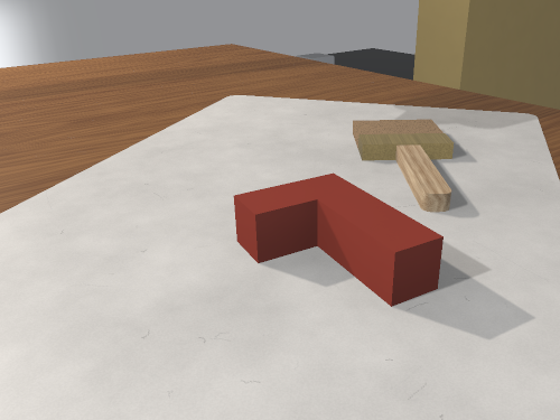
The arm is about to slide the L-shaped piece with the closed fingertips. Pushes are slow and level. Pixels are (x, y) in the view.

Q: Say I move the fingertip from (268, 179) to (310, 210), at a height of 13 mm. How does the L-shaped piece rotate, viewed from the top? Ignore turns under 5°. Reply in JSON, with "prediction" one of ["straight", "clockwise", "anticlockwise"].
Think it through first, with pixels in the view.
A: In the view, it goes mostly right.
The center of mass is at (334, 228).
The push's line passes through the center of mass.
Pushing right, through the center of mass, slides it with almost no turn.
Answer: {"prediction": "straight"}
